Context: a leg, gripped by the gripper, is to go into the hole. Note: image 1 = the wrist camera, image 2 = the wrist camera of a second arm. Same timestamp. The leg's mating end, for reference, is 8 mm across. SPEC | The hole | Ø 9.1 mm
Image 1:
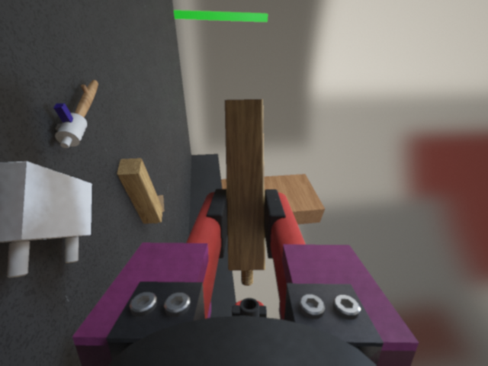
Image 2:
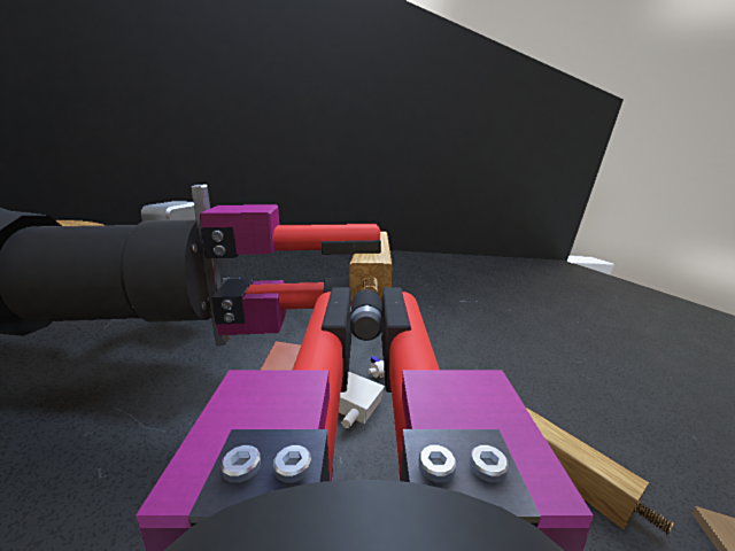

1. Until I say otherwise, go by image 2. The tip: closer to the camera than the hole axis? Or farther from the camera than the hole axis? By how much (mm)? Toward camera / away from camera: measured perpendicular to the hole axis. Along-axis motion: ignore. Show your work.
Image 2: tip at (369,293), hole at (366,302)
Image 1: tip at (247,282), hole at (249,304)
Let g be the gap along the axis, d the offset away from image 2's camera, and s the offset to the right in image 2
s ≈ 1.5 mm
In image 2 it looks 4.5 mm out along the axis: 0.39 g - 0.92 d + 0.01 s = 4.5
In image 1 it looks 12.4 mm out along the axis: 0.75 g - 0.01 d + 0.66 s = 12.4
Solving: g = 15.2 mm, d = 1.6 mm
So: 1.6 mm farther
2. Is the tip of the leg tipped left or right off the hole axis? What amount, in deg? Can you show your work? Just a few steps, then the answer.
Tip at (369,293)
50 mm back along its center line: (372,265)
If it were straight, that would be at (369,263)
The difference has a component of 3.0 px right
At about 1.62 px/mm, that's 3.0 / 1.62 = 1.9 mm
Its back end leans asin(1.9 / 50) = 2° that way, so its tip points left
So: 2° left
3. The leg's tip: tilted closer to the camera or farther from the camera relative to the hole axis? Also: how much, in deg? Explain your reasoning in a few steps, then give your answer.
Tip at (369,293)
50 mm back along its center line: (372,265)
If it were straight, that would be at (369,263)
The difference has a component of 1.8 px farther from the camera
At about 1.55 px/mm, that's 1.8 / 1.55 = 1.2 mm
Its back end leans asin(1.2 / 50) = 1° that way, so its tip points closer to the camera
So: 1° closer
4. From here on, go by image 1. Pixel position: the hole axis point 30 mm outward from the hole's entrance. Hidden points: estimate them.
(250,263)
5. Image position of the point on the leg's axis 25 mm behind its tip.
(246,246)
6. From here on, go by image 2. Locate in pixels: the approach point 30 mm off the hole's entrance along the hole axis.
(366,280)
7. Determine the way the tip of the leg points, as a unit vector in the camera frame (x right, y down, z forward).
[-0.04, 0.30, -0.95]
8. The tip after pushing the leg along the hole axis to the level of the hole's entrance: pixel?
(370,306)
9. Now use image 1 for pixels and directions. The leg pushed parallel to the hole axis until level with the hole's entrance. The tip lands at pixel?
(247,302)
